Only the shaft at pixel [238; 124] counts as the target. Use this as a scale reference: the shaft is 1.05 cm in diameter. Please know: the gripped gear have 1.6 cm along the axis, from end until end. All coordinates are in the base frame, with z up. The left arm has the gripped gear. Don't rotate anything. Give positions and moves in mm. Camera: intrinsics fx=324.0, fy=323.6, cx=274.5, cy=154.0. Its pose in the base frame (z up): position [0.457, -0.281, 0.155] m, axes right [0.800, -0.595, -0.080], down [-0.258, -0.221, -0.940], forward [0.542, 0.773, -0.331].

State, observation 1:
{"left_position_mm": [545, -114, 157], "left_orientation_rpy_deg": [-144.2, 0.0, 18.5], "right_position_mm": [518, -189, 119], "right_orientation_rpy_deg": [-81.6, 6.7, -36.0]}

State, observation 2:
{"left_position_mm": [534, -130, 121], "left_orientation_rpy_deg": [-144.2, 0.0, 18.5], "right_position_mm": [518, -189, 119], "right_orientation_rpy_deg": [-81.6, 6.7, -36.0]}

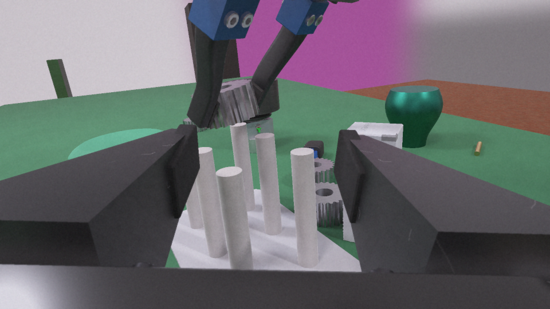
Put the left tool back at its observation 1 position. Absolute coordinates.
[545, -114, 157]
